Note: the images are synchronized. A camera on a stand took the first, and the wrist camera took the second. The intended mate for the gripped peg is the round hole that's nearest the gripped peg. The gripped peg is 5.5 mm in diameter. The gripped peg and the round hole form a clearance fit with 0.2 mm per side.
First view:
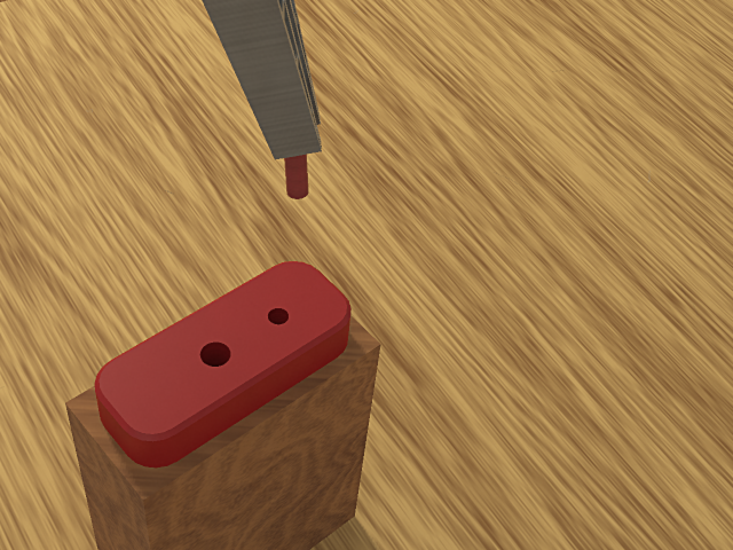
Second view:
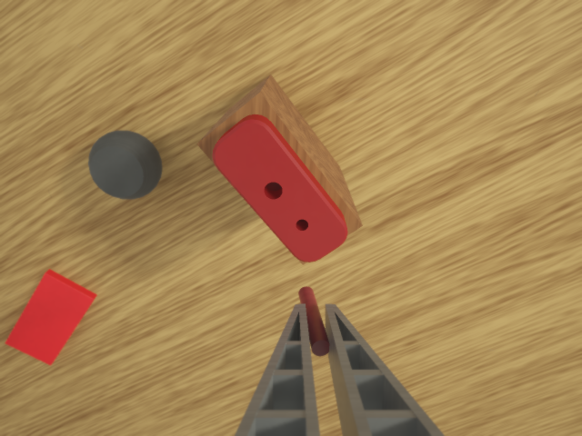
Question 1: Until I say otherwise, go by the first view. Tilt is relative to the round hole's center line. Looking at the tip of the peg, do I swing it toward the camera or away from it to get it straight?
Away

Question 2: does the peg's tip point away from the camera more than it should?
no

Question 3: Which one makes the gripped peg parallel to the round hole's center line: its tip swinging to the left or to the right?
left

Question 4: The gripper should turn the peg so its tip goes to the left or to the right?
So the tip goes to the left.

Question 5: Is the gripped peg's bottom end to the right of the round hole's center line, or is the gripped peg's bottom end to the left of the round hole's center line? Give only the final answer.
right

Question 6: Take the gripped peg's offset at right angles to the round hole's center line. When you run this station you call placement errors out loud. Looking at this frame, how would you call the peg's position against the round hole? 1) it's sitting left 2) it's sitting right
2

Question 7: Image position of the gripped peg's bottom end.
(297,192)

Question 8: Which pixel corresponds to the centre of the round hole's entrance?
(278,316)

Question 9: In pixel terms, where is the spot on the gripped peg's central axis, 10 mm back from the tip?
(295,160)

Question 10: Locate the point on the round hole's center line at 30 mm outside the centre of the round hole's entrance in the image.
(280,245)

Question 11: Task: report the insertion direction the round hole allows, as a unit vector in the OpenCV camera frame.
[-0.08, 0.65, 0.75]

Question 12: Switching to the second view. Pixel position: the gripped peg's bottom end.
(305,293)

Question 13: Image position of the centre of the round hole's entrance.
(302,225)

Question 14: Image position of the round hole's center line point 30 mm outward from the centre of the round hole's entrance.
(304,256)

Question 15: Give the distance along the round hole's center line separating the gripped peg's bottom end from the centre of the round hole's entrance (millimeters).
50

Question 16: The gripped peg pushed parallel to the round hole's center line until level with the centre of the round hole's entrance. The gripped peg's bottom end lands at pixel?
(302,232)

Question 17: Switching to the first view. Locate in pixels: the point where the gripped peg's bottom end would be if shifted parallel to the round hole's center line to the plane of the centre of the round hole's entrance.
(291,315)

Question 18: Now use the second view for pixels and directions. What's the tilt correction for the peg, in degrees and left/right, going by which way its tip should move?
6° right

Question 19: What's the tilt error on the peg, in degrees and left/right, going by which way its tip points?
6° left
